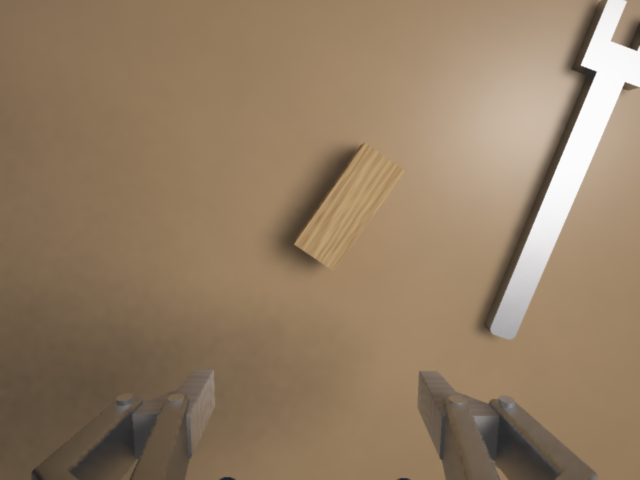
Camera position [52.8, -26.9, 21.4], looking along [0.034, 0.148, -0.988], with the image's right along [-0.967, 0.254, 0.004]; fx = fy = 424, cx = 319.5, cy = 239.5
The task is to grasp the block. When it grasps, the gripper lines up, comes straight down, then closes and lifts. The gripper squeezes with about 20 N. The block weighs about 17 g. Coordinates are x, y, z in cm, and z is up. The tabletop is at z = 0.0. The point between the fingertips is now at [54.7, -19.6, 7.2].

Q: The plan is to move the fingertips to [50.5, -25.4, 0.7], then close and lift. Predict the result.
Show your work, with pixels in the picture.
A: Open fingertips: [295, 194] and [445, 195]
Their height above the table: 0.7 cm
Way in: clear.
The fingers overlap it by 1.5 cm from their tips.
Width at the pads: 3.3 cm
Once gripped, the pads press on it head-on.
Weight: about 17 g
Center of mass: [347, 206], 0.7 cm horizontally from the middle of where it's gripped
The pads can hold that.
Answer: It's held firmly, and lifts cleanly.

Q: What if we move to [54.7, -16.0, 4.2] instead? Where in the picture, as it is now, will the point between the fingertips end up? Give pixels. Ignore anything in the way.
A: [337, 429]

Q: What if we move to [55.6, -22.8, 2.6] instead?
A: [281, 279]

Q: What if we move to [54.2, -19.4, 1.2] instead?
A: [329, 330]

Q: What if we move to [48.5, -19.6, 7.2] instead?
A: [487, 346]
